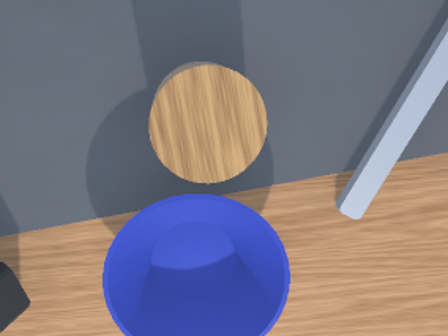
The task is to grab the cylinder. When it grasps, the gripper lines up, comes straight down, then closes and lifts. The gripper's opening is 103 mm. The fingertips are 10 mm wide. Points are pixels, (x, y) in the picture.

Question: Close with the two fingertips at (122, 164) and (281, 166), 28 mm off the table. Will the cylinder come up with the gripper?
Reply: No
